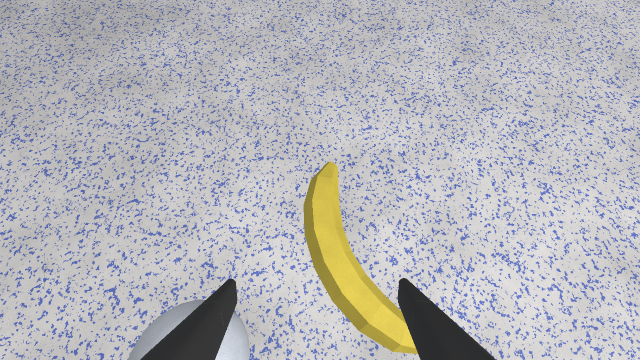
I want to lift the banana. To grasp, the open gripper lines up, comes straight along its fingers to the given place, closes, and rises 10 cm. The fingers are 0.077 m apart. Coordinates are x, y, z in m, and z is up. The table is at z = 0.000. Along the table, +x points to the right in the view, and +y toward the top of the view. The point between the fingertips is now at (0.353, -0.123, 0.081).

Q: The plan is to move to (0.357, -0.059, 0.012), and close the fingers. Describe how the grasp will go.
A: It's held firmly, and lifts cleanly.

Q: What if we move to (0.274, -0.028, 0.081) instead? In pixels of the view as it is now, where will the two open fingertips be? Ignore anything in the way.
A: (132, 127) and (254, 127)

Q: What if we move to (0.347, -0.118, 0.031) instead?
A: (251, 286) and (368, 285)

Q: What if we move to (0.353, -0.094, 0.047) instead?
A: (258, 244) and (377, 244)

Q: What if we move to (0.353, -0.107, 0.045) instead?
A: (256, 265) and (378, 264)

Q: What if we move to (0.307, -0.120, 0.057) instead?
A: (168, 285) and (304, 285)

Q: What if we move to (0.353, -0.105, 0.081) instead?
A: (241, 252) and (393, 252)

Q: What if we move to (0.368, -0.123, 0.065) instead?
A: (274, 291) and (417, 290)

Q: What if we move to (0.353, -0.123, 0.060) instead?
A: (247, 291) and (387, 291)
